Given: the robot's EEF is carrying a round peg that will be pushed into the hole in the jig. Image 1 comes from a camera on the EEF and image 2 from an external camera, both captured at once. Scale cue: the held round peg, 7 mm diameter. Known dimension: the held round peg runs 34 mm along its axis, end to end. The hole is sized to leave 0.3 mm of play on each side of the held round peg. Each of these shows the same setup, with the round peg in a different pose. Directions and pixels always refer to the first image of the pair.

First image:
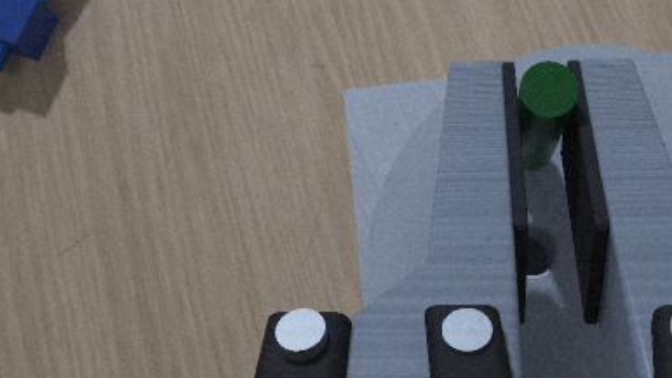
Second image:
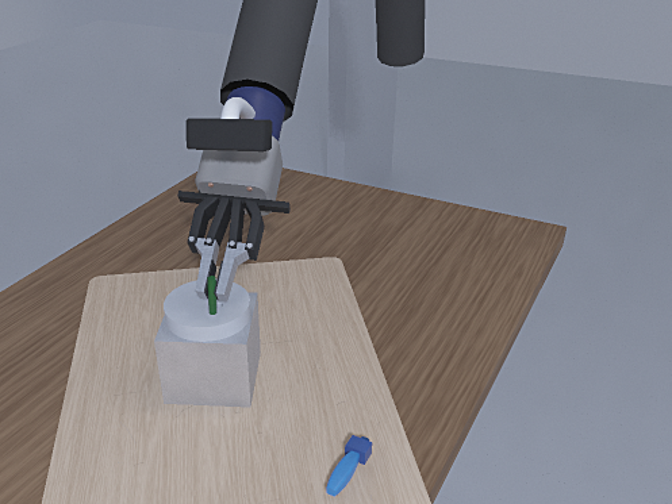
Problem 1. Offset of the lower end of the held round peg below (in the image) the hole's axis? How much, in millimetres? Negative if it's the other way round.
-15.4
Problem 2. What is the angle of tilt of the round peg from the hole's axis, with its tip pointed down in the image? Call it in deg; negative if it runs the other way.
-1.3
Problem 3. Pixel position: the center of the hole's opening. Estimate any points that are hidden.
(532, 250)
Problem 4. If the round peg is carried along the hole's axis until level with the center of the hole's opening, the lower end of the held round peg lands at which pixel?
(529, 153)

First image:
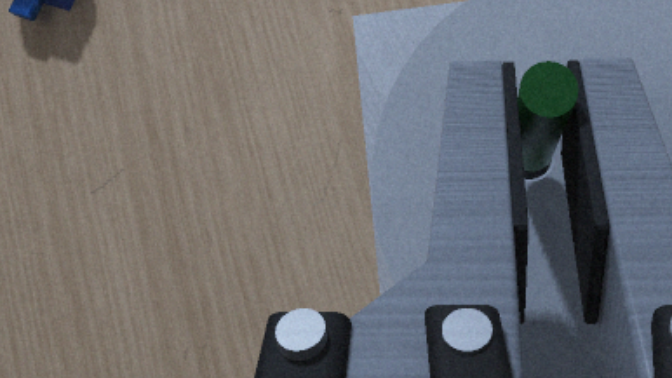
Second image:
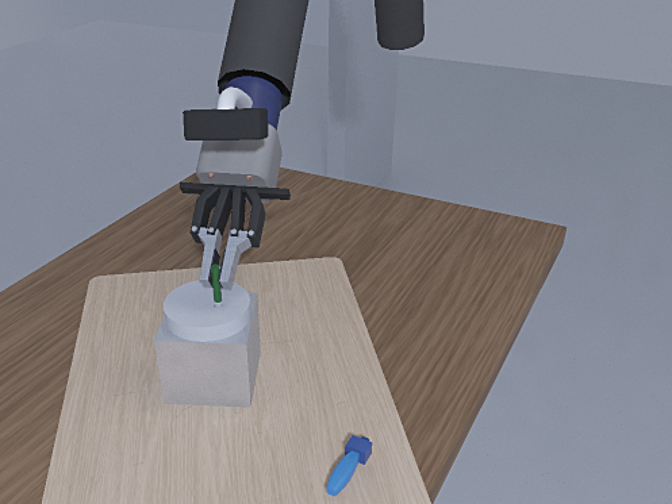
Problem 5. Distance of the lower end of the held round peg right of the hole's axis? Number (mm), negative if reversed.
0.0
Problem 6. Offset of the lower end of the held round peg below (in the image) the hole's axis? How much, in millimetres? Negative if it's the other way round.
0.0
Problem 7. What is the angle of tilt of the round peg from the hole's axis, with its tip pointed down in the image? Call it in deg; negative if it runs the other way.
0.0
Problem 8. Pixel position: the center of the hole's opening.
(529, 156)
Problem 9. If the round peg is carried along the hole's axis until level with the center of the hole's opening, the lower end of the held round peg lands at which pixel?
(529, 156)

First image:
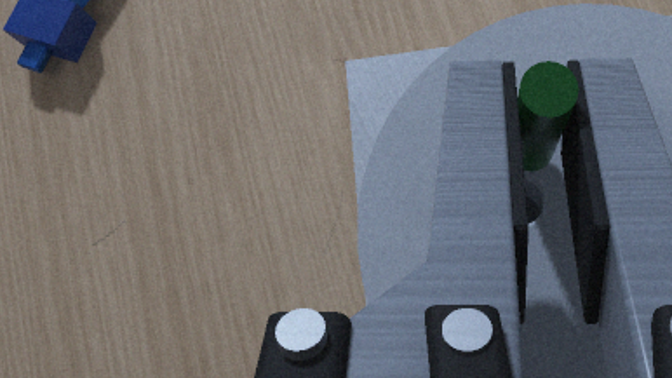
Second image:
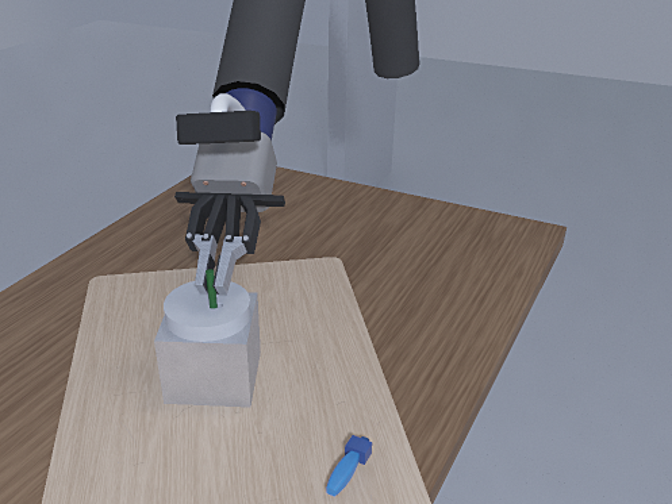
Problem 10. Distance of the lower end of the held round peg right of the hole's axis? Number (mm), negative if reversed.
2.0
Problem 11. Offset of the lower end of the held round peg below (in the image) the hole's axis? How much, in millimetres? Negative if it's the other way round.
-7.5
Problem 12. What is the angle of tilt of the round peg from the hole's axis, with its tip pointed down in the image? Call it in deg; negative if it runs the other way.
-4.0
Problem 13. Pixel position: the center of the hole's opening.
(519, 201)
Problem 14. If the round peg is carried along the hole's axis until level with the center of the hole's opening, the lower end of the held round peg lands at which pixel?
(530, 155)

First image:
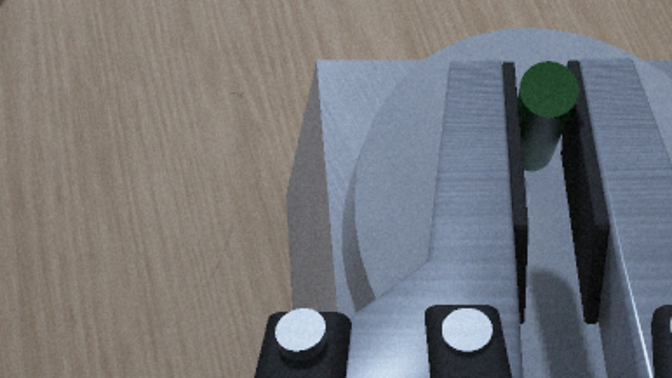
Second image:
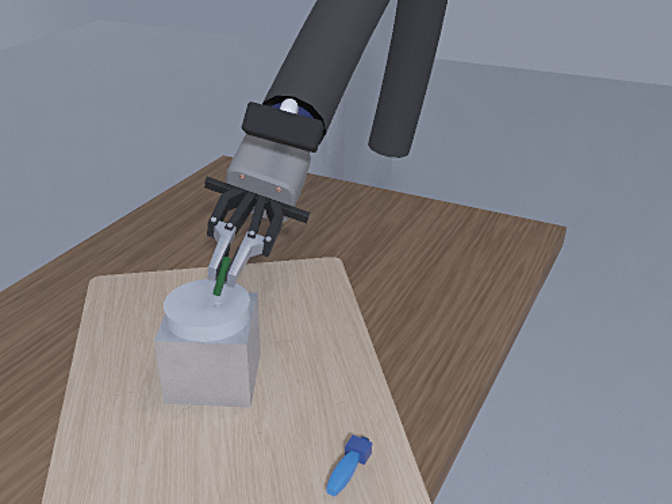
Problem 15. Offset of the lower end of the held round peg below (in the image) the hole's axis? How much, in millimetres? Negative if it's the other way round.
-1.8
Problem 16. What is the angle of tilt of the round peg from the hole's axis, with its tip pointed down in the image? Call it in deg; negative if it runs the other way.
-13.4
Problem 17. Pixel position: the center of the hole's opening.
(506, 190)
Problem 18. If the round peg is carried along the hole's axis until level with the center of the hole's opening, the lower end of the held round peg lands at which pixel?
(506, 180)

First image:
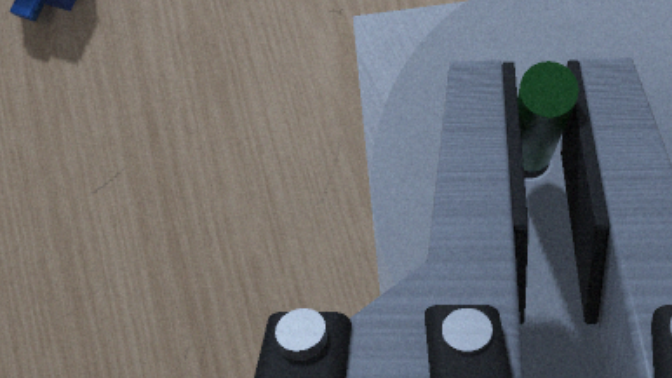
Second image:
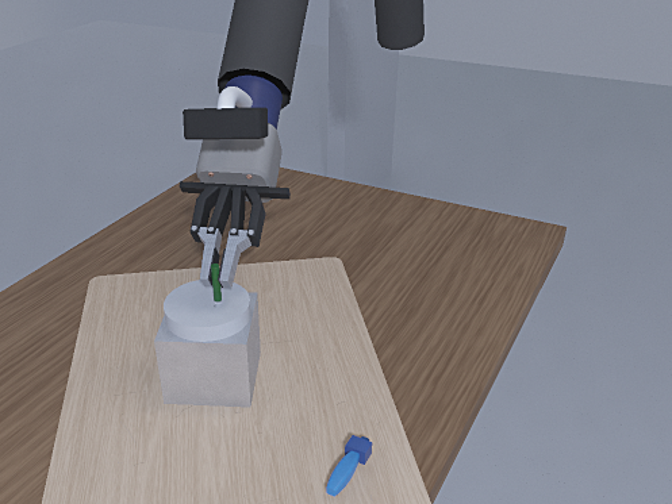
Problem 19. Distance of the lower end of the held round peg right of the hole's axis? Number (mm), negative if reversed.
0.1
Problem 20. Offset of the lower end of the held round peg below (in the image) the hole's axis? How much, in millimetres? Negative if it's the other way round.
0.2
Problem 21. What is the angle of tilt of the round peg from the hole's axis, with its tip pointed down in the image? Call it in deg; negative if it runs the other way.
0.0
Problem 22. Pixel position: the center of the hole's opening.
(528, 155)
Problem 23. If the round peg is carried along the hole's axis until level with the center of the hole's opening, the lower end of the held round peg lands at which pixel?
(528, 156)

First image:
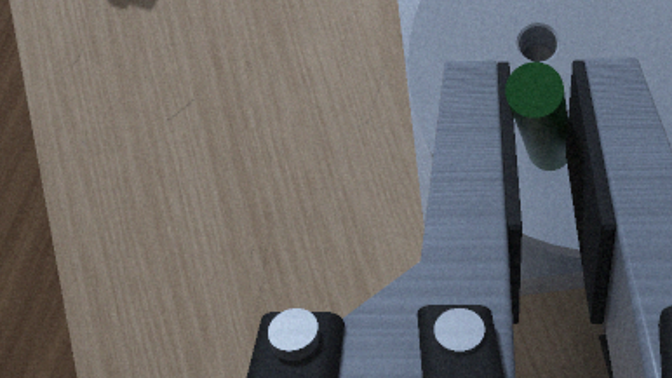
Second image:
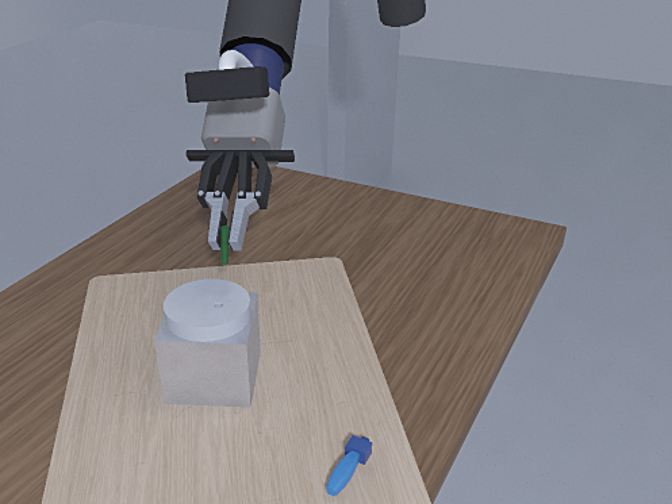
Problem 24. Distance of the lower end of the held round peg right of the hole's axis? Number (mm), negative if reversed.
0.2
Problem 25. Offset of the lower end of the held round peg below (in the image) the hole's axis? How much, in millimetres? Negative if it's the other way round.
27.3
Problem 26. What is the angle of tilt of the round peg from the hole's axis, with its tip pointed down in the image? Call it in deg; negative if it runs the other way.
0.0
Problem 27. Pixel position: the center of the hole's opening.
(538, 43)
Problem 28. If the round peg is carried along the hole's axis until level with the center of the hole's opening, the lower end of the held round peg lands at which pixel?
(545, 179)
